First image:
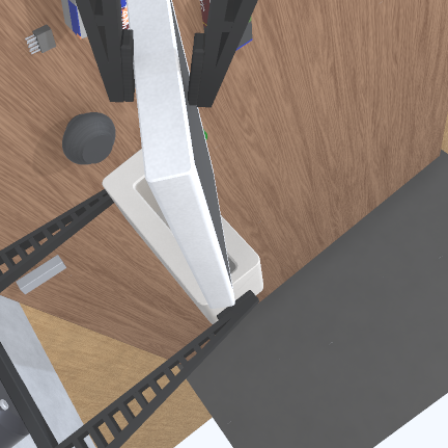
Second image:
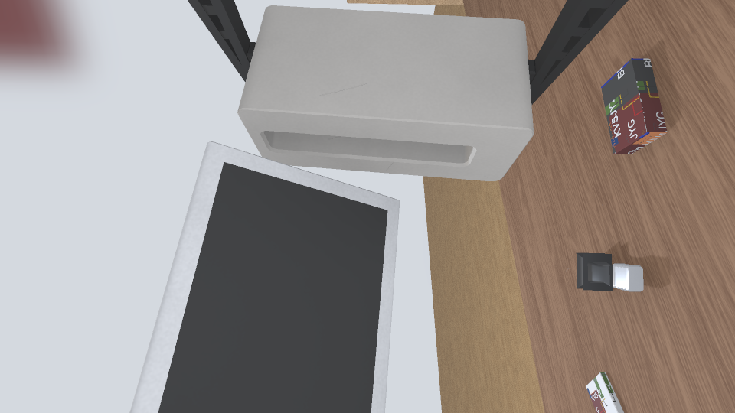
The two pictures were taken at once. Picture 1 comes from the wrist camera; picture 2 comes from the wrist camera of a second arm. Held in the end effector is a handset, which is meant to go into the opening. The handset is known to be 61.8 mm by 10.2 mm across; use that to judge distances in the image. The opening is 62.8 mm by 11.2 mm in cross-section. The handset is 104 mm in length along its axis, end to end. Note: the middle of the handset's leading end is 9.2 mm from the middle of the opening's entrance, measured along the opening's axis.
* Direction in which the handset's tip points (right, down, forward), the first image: [0.26, 0.34, 0.90]
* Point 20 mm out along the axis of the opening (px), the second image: x=360, y=210
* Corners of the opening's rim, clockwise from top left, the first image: x=132, y=185, x=151, y=170, x=237, y=266, x=216, y=283
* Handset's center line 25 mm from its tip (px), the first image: x=202, y=209
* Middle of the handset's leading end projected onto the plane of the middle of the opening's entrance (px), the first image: x=214, y=243
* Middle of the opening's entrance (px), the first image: x=182, y=223
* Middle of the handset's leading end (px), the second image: x=310, y=178
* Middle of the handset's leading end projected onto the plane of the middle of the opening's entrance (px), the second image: x=314, y=153
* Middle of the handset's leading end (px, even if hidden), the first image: x=211, y=235
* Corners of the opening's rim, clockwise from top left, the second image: x=261, y=131, x=475, y=147, x=466, y=166, x=271, y=151
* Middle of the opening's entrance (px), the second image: x=367, y=149
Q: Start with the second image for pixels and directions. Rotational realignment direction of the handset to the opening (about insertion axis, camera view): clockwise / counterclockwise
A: counterclockwise
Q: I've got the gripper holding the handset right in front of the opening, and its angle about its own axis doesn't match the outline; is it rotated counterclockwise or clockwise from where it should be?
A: It's rotated 30° clockwise from where it should be.
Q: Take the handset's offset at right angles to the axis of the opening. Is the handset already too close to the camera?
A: No
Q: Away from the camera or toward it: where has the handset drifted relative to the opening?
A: Away from it
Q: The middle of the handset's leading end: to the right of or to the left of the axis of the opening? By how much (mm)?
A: 16.0 mm left
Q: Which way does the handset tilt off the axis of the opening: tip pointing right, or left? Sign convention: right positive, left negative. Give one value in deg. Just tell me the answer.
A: 0
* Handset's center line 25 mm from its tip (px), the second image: x=297, y=257
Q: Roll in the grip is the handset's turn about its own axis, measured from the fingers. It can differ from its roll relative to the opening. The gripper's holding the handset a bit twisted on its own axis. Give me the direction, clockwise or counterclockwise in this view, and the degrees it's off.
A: Counterclockwise, 10°
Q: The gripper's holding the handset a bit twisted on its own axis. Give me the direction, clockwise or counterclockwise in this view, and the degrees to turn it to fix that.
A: Clockwise, 10°
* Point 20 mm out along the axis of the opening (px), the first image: x=172, y=204
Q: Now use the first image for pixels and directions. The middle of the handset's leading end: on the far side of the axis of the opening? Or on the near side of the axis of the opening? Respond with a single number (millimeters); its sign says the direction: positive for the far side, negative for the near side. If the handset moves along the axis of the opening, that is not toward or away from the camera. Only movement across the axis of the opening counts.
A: -14.8
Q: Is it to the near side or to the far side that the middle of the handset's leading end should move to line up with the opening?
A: Far side
